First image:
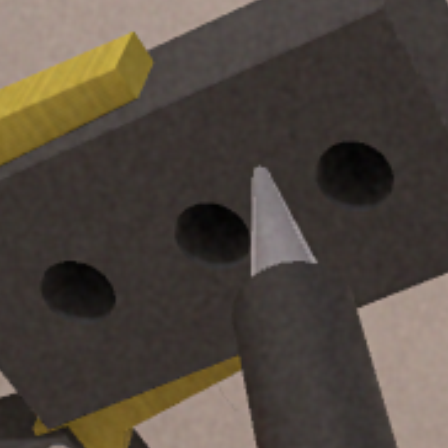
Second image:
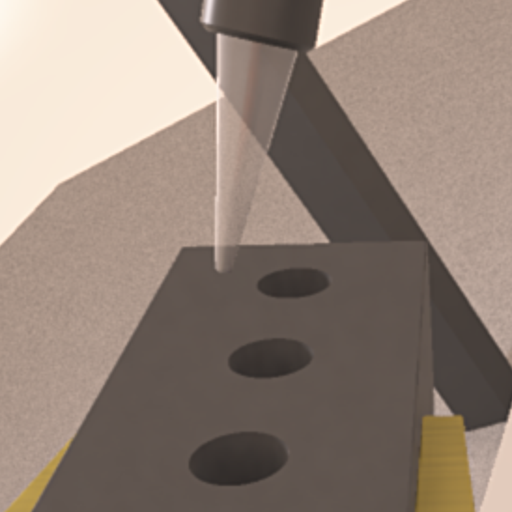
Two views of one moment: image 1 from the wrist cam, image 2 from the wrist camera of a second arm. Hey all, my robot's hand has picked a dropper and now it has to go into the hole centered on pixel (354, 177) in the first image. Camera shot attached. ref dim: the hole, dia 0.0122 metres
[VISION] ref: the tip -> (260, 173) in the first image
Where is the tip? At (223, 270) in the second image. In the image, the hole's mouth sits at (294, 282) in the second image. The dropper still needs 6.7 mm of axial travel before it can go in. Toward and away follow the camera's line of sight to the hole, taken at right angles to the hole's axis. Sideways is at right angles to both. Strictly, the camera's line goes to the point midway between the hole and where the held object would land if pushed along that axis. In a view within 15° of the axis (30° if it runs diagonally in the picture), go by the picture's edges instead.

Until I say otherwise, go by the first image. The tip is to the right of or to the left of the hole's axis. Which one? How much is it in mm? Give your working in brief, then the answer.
Tip at (260, 173), hole at (354, 177)
Gap along the axis ≈ 6.7 mm
Pushed straight in, it lands at (269, 153)
Its miss has a component of 88.5 px to the left
Scale that way ≈ 6.61 px/mm
Offset = 88.5 / 6.61 = 13.4 mm
Answer: Left, 13.4 mm

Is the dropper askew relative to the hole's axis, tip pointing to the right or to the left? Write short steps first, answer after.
Tip at (260, 173)
50 mm back along its center line: (311, 383)
If it were straight, that would be at (182, 352)
The difference has a component of 132.0 px to the right
At about 8.2 px/mm, that's 132.0 / 8.2 = 16.1 mm
Its rear end leans asin(16.1 / 50) = 19° that way, so its tip points to the left
Answer: Left
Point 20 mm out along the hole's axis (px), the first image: (335, 238)
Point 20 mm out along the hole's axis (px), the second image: (281, 162)
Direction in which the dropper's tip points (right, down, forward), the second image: [-0.21, 0.93, 0.30]
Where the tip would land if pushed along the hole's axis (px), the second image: (229, 311)
